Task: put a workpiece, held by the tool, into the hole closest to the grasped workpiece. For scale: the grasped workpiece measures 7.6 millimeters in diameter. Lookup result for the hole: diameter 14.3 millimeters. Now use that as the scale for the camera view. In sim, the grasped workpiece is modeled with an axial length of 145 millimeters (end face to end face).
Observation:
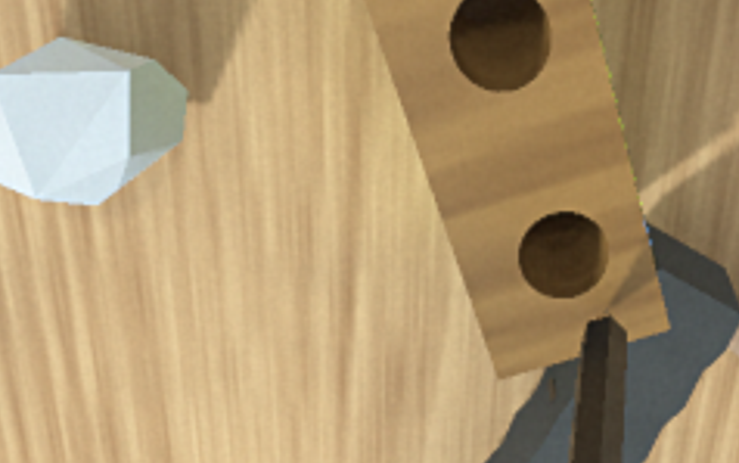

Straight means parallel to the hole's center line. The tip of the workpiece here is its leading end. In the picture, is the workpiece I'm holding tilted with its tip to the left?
No
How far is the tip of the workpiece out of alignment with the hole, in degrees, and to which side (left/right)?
7 degrees, right
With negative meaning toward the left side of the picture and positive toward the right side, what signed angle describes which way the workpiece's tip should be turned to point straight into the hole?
-7°
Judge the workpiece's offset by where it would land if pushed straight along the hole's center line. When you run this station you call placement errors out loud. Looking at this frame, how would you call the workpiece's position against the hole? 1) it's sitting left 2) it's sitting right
2
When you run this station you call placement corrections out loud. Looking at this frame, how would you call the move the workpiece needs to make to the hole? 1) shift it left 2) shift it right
1
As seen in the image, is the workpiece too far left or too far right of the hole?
Too far right
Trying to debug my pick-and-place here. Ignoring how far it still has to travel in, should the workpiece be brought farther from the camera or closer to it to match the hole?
Closer
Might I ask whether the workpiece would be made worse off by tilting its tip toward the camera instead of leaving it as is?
No
